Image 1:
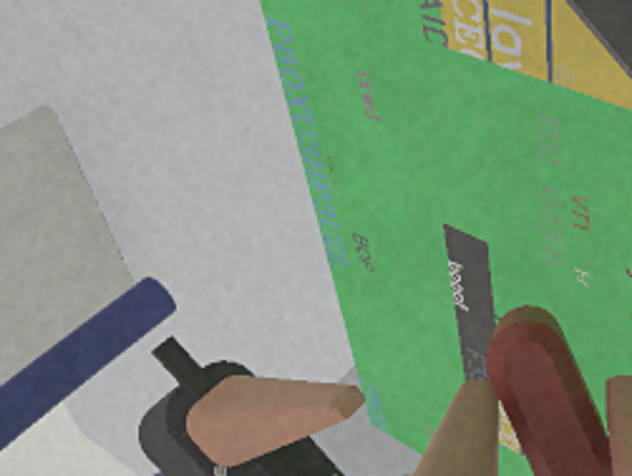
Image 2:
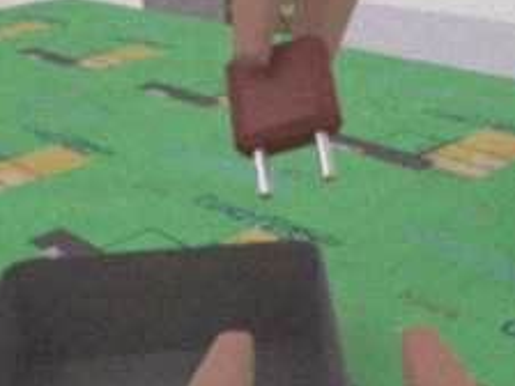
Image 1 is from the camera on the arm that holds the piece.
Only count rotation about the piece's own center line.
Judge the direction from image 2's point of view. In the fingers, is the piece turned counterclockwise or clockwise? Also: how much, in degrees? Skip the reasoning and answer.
22° clockwise
